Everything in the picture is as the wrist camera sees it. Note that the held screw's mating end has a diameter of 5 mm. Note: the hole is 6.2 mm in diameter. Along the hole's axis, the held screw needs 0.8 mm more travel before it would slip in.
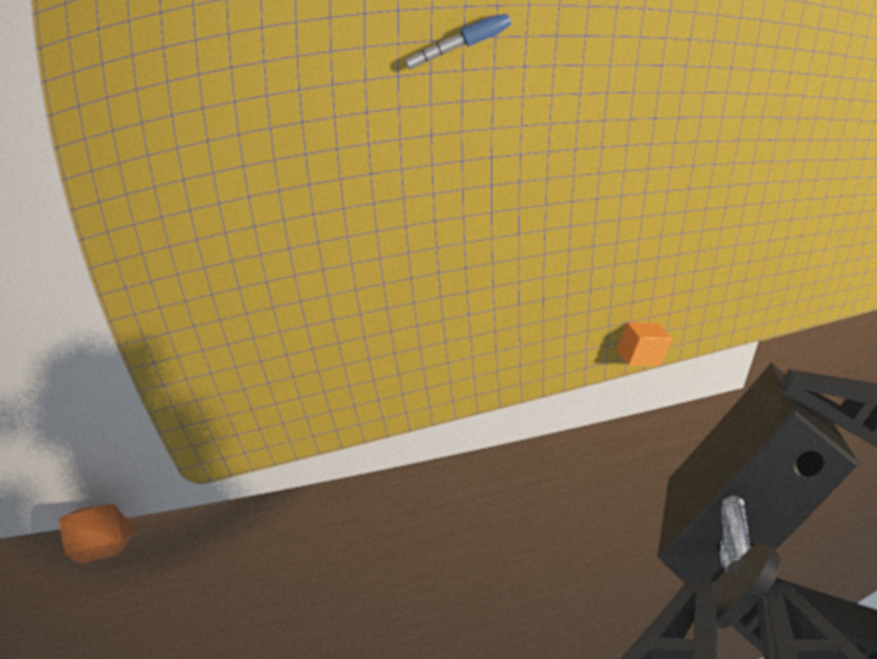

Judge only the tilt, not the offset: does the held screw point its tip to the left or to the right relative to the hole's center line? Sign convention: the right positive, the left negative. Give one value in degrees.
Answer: 0
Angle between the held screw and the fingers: 0 deg
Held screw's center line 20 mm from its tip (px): [737, 550]
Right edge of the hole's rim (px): [823, 461]
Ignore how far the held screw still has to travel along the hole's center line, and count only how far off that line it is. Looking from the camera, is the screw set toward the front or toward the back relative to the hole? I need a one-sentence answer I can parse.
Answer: It is set toward the back.
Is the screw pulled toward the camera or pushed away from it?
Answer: pushed
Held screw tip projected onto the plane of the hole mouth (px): [732, 503]
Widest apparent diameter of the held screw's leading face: 22 px
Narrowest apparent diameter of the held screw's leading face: 19 px
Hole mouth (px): [809, 464]
